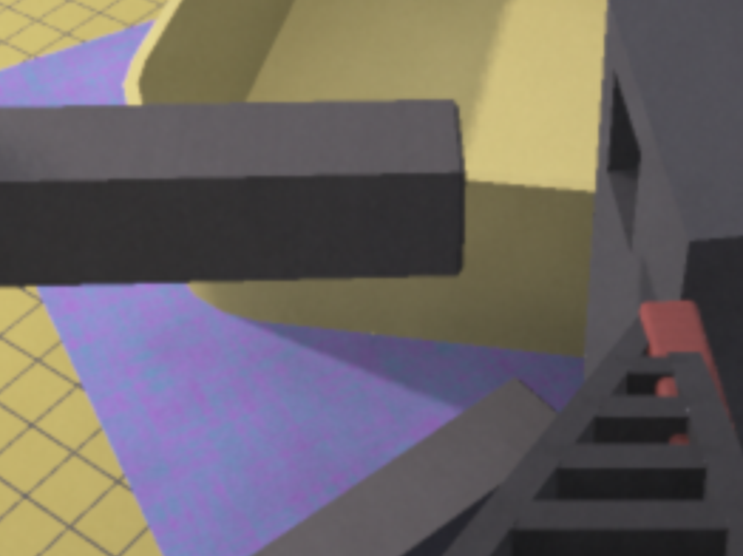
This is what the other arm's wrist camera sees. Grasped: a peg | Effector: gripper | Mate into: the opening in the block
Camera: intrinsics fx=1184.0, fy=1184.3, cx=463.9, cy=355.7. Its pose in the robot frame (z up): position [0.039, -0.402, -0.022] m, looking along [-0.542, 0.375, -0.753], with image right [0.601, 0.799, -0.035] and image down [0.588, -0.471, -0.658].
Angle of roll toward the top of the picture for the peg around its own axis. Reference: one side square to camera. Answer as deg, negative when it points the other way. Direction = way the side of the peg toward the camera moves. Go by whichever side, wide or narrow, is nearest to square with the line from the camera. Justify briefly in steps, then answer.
Across its tip, its midline runs from [460, 232] to [462, 139]
Square to the camera, that would run from [462, 244] to [460, 129]
So it's rolled about 36° toward the bottom of the picture
Answer: -36

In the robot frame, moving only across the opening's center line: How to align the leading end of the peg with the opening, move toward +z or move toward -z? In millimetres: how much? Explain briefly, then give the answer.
Move toward the bottom of the picture ≈ -1.1 mm, along [0.56, -0.34, -0.76]
Move further from the camera ≈ 7.1 mm, along [-0.65, 0.39, -0.65]
z: -1.1 × -0.76 + 7.1 × -0.65 = -3.8 mm
Answer: -z, 3.8 mm

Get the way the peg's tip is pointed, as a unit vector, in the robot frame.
[0.55, 0.83, -0.06]

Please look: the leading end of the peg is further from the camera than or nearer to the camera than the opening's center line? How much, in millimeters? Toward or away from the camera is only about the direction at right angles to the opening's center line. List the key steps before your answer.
Tip at [461, 187], opening at [622, 162]
Gap along the axis ≈ 20.8 mm
Pushed straight in, it lands at [634, 170]
Its miss has a component of 11.3 px nearer to the camera
Scale that way ≈ 1.59 px/mm
Offset = 11.3 / 1.59 = 7.1 mm
Answer: nearer, 7.1 mm

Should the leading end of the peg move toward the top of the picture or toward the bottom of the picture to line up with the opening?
up

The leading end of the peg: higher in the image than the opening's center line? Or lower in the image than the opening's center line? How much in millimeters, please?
lower, 1.1 mm

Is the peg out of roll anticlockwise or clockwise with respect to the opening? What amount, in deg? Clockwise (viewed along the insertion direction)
anticlockwise, 5°

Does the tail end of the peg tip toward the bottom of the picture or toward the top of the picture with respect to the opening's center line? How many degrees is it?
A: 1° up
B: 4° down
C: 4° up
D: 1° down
C

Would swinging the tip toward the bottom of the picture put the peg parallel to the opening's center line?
no

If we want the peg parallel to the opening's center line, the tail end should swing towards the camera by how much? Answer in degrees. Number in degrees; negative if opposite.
0

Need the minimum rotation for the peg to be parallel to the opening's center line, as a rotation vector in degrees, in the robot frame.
[3, -2, 2]

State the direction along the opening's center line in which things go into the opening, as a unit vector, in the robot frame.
[0.52, 0.86, 0.00]

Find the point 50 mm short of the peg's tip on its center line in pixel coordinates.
[30, 196]

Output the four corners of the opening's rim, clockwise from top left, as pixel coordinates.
[614, 69], [641, 152], [630, 255], [607, 171]

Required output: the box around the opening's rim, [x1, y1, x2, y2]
[607, 69, 641, 255]

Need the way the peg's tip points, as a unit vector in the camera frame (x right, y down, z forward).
[1.00, -0.03, 0.06]

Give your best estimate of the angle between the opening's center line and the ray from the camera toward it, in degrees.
79°

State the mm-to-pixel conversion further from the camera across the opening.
1.5
